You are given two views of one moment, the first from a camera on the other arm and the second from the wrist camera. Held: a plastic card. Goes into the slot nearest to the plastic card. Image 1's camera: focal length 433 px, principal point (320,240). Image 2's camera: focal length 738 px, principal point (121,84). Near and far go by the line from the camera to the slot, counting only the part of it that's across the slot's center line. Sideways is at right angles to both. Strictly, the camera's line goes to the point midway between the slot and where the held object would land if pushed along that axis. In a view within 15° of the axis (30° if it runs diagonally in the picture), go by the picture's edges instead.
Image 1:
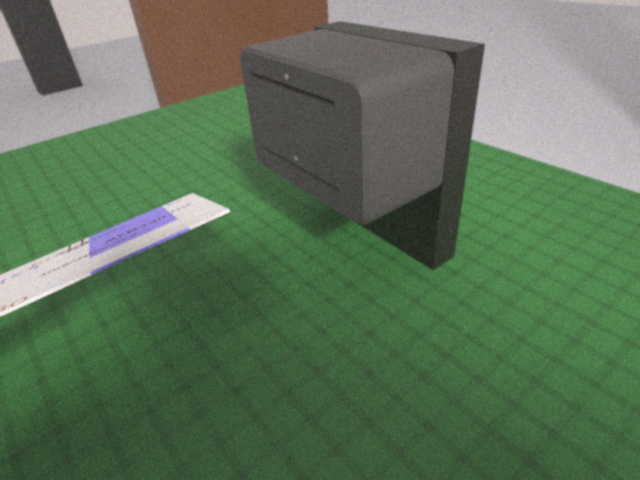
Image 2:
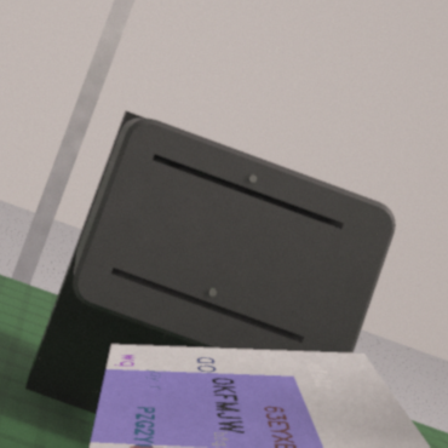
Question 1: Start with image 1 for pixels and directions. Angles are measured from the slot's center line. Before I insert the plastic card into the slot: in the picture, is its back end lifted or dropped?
Dropped
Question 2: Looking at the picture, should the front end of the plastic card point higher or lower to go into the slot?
lower
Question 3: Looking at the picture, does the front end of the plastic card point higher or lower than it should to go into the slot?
higher
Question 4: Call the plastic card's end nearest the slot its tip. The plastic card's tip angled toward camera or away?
toward
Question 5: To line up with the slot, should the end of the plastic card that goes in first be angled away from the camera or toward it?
away
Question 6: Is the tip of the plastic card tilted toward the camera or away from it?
toward
